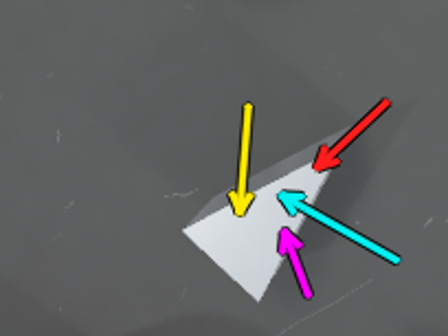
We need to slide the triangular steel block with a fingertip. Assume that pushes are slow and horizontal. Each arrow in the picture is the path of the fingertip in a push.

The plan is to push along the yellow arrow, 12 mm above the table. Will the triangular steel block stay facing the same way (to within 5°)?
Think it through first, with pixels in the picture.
The push goes from (248, 106) to (239, 212).
In the picture, it goes mostly down.
The center of mass is at (269, 212).
The push's line passes left of the center of mass.
Pushing down, left of the center of mass, turns it counterclockwise.
Answer: No.
